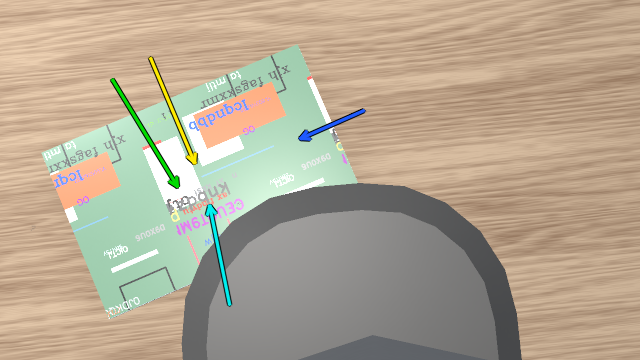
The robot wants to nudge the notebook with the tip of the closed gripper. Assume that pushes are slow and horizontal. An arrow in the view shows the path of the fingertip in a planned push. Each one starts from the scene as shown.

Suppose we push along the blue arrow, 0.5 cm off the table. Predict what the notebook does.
It slides along with almost no turn.

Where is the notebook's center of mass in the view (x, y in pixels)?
(206, 180)

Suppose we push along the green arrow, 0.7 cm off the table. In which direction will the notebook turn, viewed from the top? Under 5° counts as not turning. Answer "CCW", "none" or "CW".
CCW
